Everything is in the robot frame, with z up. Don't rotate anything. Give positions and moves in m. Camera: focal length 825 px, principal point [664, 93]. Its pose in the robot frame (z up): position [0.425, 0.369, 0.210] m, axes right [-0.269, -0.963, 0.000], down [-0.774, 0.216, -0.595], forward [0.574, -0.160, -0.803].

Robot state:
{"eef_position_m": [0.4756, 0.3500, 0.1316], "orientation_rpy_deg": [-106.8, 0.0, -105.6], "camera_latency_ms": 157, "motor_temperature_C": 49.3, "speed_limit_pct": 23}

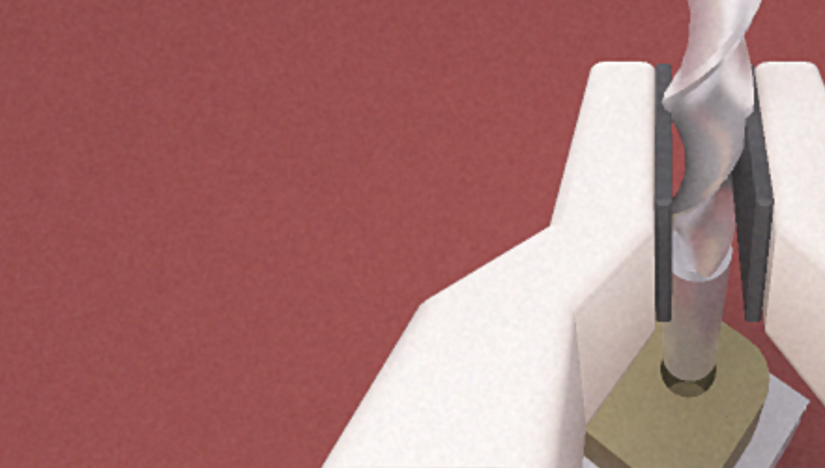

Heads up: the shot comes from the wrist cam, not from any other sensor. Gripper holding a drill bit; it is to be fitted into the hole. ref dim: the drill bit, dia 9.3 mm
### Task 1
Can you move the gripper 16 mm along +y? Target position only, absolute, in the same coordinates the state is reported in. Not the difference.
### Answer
[0.4756, 0.3660, 0.1316]

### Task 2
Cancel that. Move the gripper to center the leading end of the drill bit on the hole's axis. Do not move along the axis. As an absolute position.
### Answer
[0.4756, 0.3500, 0.1316]
